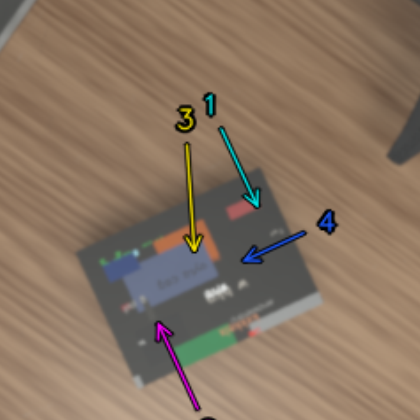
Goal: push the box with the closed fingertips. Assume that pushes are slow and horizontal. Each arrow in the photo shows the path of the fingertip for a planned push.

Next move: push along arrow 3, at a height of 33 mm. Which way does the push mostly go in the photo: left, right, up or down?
down

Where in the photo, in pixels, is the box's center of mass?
[196, 279]

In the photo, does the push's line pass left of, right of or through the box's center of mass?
Through it

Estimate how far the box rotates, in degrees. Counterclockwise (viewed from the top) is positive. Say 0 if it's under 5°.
0
